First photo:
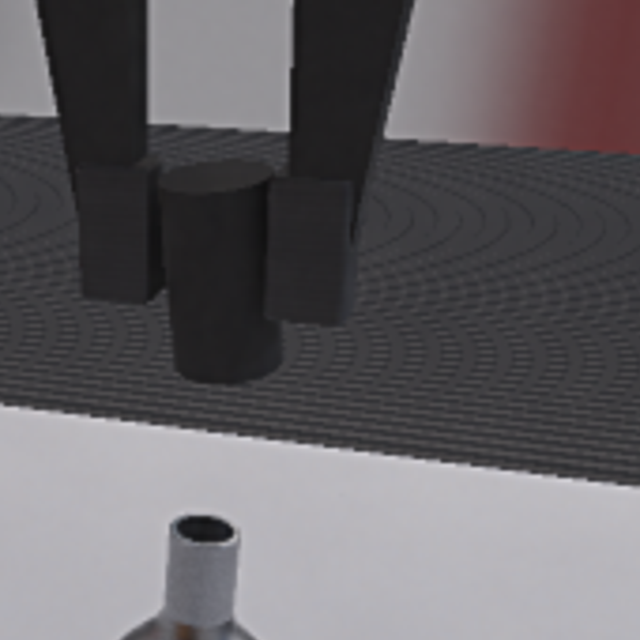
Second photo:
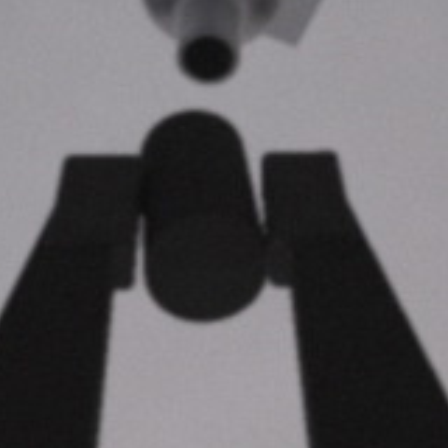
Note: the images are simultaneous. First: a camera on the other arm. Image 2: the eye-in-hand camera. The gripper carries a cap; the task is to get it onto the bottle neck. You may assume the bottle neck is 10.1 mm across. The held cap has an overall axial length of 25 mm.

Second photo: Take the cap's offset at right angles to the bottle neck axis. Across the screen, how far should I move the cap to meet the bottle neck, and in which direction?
1 mm to the right
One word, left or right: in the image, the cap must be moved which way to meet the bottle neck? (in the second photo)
right
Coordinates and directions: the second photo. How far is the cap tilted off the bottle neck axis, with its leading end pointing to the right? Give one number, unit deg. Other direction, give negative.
-6
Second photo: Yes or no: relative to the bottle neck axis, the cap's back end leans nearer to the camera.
yes
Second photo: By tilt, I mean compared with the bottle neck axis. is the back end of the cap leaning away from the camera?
no
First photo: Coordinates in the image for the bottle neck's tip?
(205, 529)
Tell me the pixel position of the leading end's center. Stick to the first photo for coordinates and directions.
(228, 362)
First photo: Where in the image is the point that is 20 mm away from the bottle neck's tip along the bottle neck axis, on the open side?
(216, 397)
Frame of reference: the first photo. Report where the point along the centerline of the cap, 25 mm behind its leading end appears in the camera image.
(215, 176)
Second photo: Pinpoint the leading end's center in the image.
(192, 156)
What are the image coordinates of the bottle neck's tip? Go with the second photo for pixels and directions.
(208, 58)
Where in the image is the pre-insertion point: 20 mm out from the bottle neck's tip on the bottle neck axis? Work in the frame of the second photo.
(203, 133)
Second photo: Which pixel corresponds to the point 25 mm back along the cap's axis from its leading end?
(206, 268)
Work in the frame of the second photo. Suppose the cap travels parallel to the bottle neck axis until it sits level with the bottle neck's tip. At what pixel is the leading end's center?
(199, 58)
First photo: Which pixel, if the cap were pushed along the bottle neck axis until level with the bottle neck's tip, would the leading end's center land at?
(213, 531)
